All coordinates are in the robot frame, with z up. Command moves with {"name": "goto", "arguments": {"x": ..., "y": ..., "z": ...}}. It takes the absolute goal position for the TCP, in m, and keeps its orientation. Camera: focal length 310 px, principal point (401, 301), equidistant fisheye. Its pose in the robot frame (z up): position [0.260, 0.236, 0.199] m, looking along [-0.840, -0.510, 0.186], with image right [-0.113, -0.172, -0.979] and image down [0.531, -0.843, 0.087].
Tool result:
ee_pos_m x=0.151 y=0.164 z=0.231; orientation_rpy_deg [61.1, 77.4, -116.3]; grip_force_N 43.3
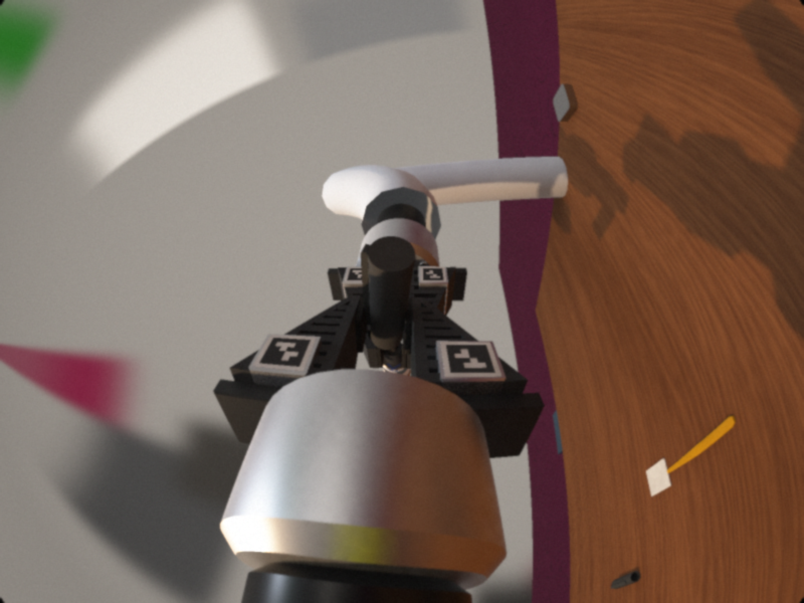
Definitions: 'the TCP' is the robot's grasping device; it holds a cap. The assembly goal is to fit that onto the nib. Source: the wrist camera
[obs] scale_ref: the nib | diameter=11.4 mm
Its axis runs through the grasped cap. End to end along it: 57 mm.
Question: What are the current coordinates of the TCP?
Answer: x=0.151 y=0.164 z=0.231

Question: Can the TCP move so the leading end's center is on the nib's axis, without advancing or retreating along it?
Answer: {"name": "goto", "arguments": {"x": 0.149, "y": 0.165, "z": 0.230}}

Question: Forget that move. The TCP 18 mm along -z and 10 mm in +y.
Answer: {"name": "goto", "arguments": {"x": 0.151, "y": 0.174, "z": 0.213}}

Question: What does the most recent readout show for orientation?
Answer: [61.1, 77.4, -116.3]
